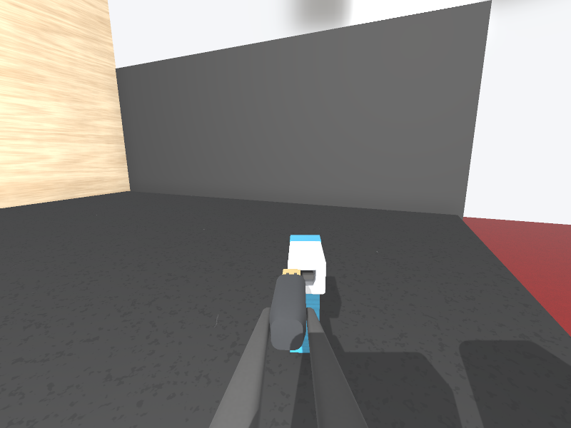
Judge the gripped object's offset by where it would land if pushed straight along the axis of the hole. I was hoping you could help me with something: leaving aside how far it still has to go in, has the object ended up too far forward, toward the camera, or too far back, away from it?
forward
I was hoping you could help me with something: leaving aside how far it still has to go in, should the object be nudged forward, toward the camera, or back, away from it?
back
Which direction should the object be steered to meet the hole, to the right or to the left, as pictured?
It should be steered to the right.
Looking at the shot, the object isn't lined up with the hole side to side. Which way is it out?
Left
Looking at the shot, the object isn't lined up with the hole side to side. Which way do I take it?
Right
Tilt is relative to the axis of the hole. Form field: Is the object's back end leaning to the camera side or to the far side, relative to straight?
The back end leans 2° to the camera side.
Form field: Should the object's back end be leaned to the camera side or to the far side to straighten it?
The back end should be leaned 2° to the far side.
